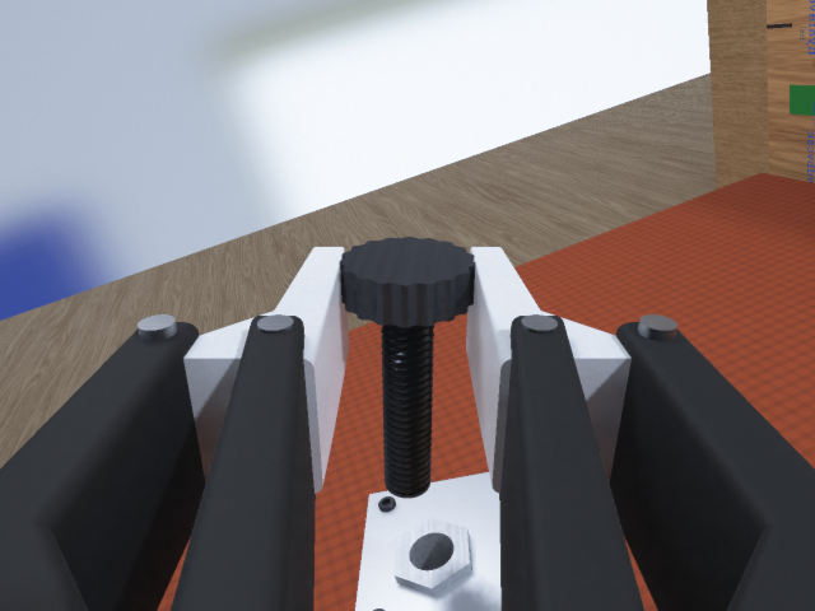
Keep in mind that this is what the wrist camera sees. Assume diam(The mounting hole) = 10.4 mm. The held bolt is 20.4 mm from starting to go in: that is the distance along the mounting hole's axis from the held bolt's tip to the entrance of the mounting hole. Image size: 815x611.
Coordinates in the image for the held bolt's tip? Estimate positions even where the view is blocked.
(407, 483)
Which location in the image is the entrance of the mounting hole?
(431, 551)
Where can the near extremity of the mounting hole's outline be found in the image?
(437, 568)
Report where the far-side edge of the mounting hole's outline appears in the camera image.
(425, 534)
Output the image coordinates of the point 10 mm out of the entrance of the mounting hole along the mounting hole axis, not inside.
(420, 519)
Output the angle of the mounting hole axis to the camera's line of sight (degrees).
43.6°
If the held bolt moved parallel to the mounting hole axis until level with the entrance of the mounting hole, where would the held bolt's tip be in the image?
(431, 550)
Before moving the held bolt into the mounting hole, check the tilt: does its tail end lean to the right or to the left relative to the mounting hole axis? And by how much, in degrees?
Right, 15.1°
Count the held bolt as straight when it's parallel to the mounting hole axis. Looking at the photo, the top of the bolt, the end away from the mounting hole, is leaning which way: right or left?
right
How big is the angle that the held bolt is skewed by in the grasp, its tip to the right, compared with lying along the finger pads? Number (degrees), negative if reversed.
0.0
